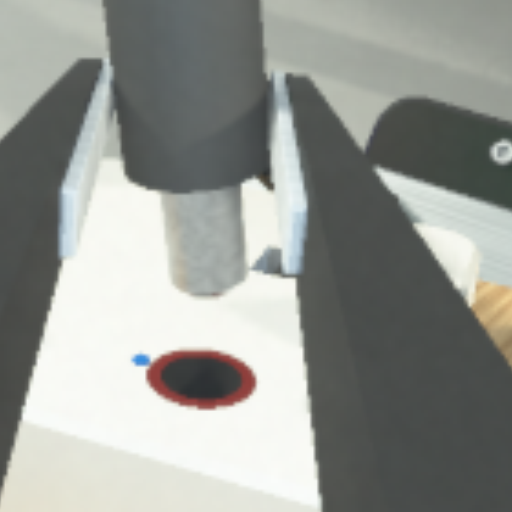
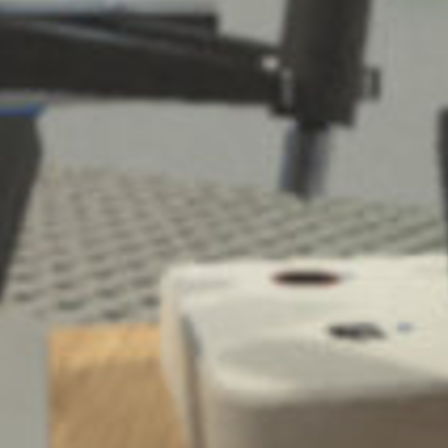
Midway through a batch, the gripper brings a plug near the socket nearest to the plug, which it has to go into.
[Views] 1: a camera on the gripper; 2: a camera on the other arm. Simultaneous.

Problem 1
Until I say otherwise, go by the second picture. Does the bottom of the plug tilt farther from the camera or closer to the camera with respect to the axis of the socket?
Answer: closer
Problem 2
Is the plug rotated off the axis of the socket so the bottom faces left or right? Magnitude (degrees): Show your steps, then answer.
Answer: Bottom at [299, 202]
30 mm back along its center line: [324, 32]
If it were straight, that would be at [301, 30]
The difference has a component of 22.9 px right
At about 5.78 px/mm, that's 22.9 / 5.78 = 4.0 mm
Its tail end leans asin(4.0 / 30) = 8° that way, so its bottom points left
Final answer: 8° left
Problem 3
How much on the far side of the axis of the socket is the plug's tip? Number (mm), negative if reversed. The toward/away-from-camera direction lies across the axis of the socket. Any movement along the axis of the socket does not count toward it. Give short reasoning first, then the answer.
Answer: The second picture: bottom at [299, 202], socket at [306, 278]
The first picture: bottom at [209, 285], socket at [201, 377]
Let g be the gap along the axis, d the offset away from the second picture's camera, and s the offset to the right in the second picture
s ≈ -1.4 mm
In the second picture it looks 13.1 mm out along the axis: 0.97 g + 0.24 d = 13.1
In the first picture it looks 9.6 mm out along the axis: 0.85 g - 0.45 d + 0.27 s = 9.6
Solving: g = 12.9 mm, d = 2.3 mm
Final answer: 2.3
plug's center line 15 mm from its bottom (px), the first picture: [197, 154]
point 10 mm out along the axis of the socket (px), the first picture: [208, 298]
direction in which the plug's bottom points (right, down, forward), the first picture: [0.08, 0.93, 0.36]
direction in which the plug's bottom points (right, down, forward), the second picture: [-0.15, 0.99, -0.04]
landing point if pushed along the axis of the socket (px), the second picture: [298, 275]
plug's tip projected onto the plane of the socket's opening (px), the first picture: [200, 390]
